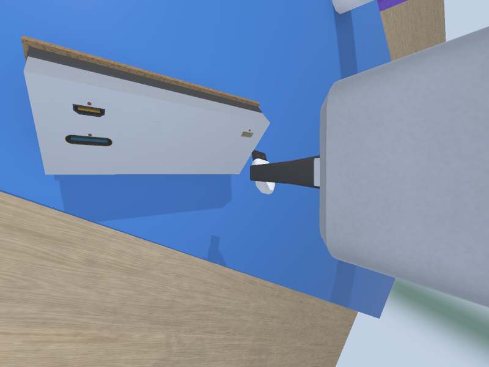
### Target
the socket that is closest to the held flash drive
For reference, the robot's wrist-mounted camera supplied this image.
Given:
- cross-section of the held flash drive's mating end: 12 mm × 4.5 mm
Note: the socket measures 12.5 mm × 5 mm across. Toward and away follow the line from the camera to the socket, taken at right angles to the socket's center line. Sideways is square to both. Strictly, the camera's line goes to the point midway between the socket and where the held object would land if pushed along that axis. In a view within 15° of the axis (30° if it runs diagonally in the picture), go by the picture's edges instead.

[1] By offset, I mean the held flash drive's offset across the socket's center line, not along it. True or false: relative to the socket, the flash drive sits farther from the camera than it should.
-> False
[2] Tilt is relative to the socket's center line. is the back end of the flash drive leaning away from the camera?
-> no
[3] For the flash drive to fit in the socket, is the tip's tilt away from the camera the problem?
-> Yes
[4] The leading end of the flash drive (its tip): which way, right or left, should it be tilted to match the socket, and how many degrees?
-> Left, 15°
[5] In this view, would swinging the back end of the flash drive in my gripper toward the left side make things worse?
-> Yes
